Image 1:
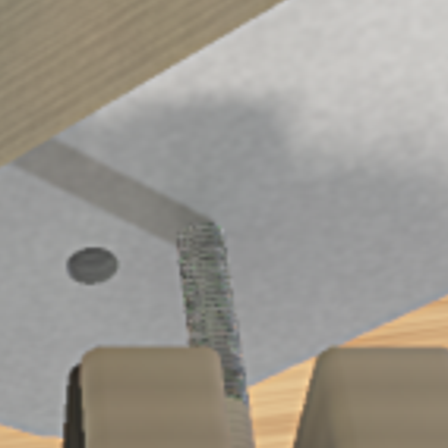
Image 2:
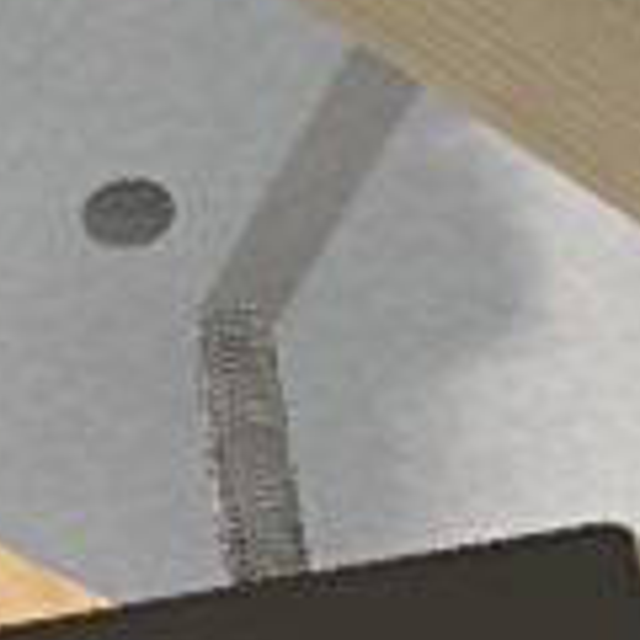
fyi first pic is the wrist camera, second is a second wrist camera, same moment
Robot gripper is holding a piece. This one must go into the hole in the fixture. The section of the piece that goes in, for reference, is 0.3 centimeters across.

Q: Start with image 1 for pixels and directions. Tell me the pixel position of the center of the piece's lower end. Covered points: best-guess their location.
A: (200, 238)
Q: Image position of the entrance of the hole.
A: (92, 266)
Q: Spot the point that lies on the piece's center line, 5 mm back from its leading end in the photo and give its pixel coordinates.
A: (208, 297)
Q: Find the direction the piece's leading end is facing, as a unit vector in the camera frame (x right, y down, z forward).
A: [0.01, -0.77, 0.64]
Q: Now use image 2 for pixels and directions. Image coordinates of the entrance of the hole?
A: (128, 213)
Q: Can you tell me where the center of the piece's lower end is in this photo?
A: (230, 330)
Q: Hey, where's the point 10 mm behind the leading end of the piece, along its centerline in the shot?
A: (262, 539)
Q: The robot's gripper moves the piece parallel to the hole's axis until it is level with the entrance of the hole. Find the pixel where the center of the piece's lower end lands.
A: (230, 327)
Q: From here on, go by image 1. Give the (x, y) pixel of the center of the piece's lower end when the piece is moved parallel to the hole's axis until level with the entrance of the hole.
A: (200, 236)
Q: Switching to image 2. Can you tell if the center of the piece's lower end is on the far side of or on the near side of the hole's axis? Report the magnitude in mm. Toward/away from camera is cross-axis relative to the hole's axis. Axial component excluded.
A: far side, 6 mm
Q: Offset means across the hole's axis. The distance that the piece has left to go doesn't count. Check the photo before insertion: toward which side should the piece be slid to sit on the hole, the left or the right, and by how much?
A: The left, 3 mm
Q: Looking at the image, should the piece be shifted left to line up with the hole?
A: Yes
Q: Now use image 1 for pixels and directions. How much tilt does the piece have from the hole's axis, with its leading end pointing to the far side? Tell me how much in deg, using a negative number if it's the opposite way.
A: 0
